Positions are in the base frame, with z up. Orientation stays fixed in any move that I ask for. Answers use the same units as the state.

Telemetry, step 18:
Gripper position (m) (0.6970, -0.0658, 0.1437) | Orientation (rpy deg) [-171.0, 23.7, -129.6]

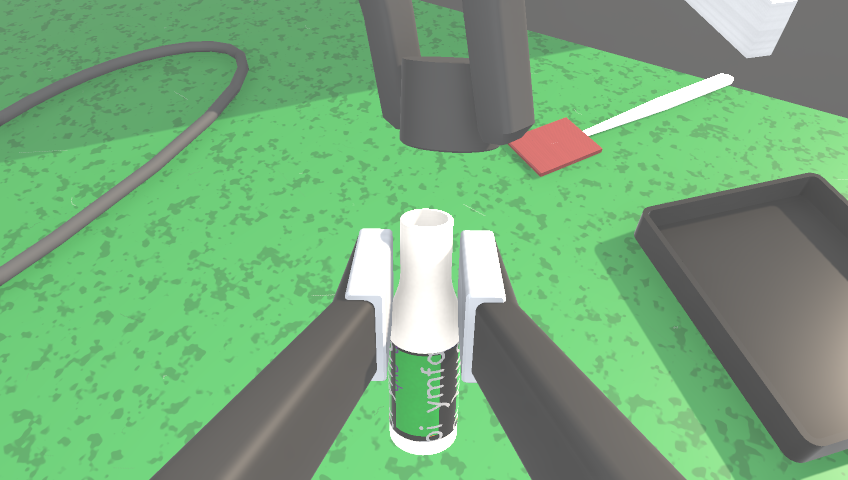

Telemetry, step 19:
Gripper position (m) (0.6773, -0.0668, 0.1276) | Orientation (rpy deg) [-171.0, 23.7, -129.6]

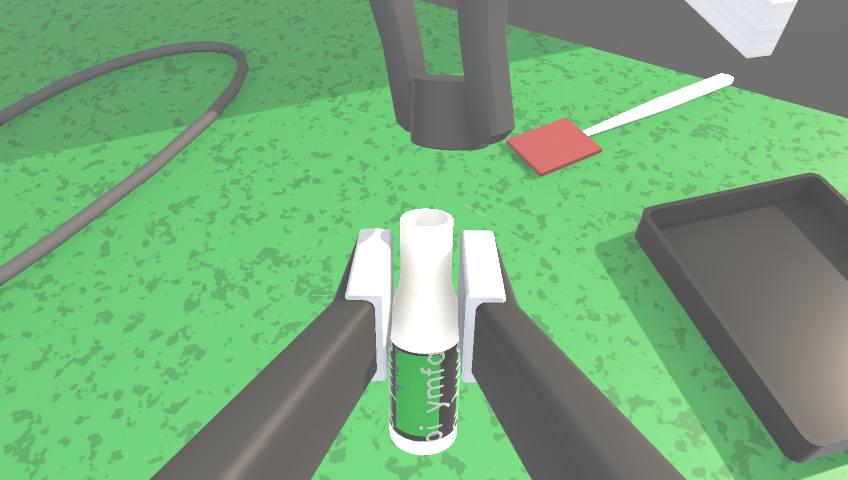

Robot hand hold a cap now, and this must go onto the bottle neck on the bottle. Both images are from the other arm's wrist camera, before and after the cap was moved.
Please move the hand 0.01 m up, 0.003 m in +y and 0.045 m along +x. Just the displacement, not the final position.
(0.0450, 0.0030, 0.0100)
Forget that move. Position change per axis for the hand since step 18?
(-0.0197, -0.0010, -0.0161)
